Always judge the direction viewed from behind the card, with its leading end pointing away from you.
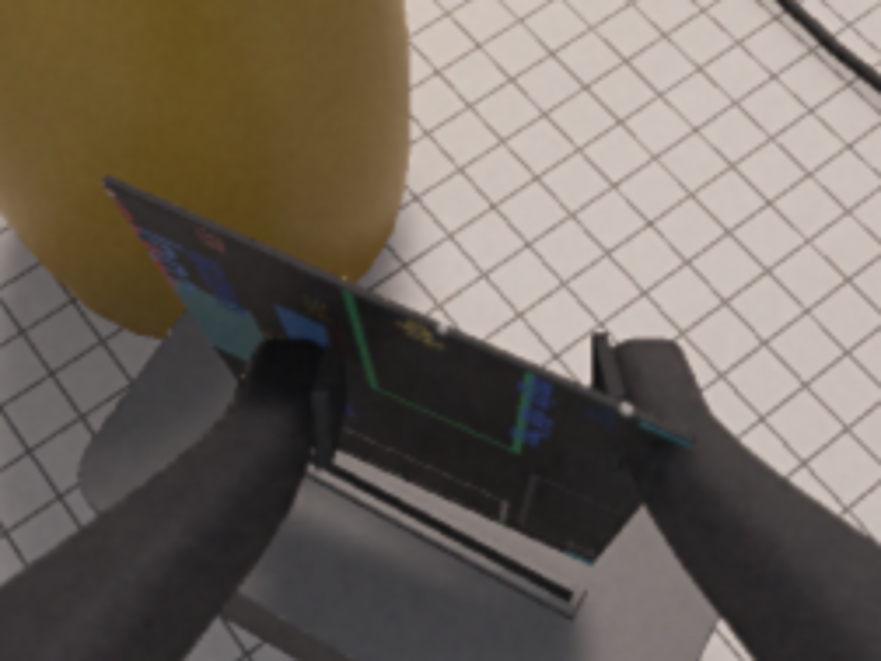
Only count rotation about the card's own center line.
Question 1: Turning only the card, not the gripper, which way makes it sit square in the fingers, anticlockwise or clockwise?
anticlockwise

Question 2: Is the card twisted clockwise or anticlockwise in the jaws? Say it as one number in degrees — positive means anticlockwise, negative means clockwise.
-25
